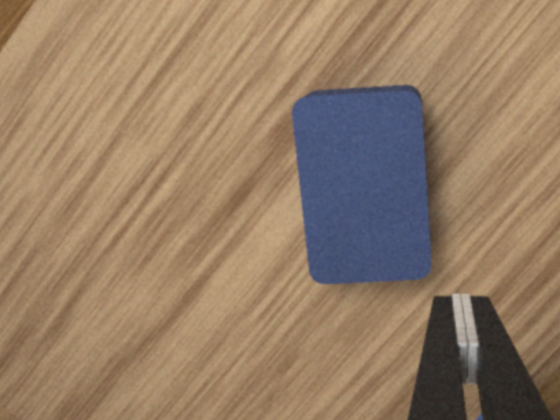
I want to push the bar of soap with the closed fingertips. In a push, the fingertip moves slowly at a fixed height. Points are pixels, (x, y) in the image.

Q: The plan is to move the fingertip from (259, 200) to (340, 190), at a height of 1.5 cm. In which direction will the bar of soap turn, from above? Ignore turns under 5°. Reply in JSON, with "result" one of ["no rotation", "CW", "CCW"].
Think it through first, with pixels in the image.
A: In the image, it goes mostly right.
The center of mass is at (366, 183).
The push's line passes through the center of mass.
Pushing right, through the center of mass, slides it with almost no turn.
Answer: {"result": "no rotation"}
